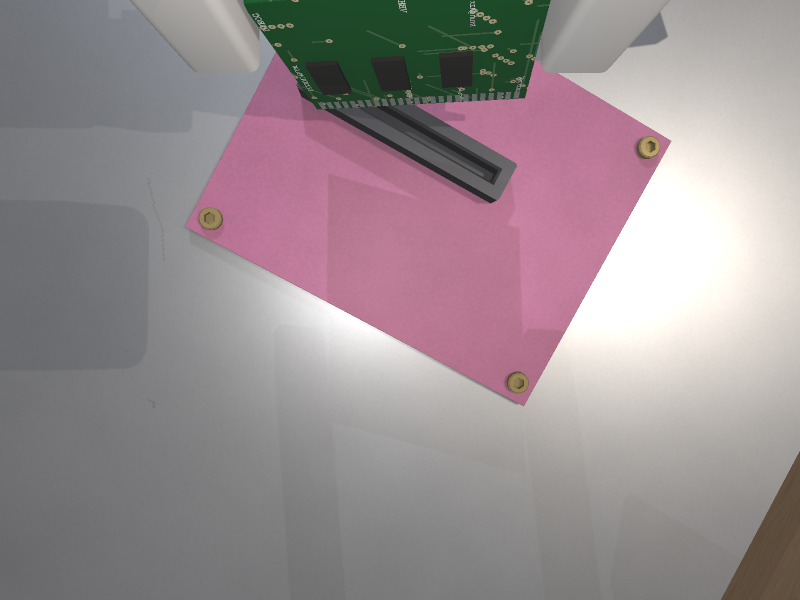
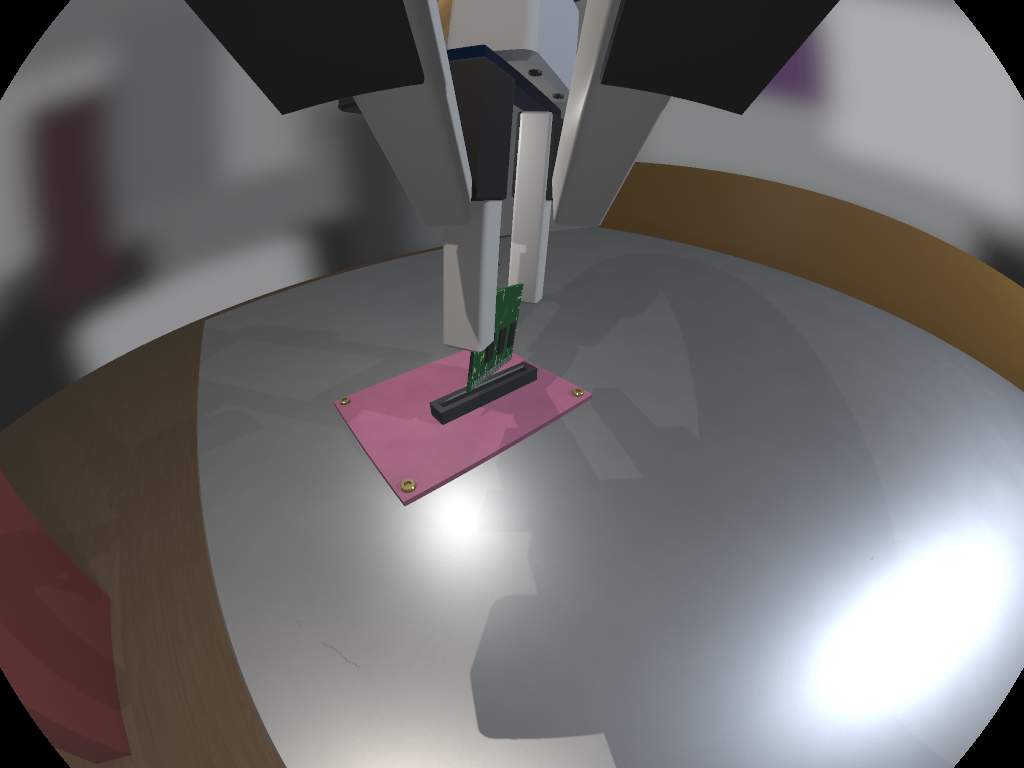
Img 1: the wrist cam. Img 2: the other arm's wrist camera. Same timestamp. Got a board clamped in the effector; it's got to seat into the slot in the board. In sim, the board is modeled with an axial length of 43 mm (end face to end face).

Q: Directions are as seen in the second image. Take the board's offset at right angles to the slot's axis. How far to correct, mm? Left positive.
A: 2.7 mm

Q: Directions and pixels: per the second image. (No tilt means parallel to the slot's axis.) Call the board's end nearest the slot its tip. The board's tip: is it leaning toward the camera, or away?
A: toward

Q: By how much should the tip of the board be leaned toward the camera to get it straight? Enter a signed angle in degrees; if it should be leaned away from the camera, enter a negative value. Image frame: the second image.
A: -7°

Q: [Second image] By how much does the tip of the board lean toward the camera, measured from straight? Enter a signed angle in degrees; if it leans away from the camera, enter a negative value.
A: 7°

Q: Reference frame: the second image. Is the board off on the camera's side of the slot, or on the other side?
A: the camera's side

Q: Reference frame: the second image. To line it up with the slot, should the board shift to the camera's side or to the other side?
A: the other side

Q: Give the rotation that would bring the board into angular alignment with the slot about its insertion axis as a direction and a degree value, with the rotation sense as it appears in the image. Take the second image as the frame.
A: clockwise 28 deg

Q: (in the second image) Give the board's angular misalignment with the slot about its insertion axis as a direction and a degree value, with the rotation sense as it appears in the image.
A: anticlockwise 28 deg

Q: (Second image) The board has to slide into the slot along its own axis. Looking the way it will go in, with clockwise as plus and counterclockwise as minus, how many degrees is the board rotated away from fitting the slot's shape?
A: -28°

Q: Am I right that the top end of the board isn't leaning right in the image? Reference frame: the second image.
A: No

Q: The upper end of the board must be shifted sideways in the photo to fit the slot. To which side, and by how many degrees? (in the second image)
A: Left, 10°
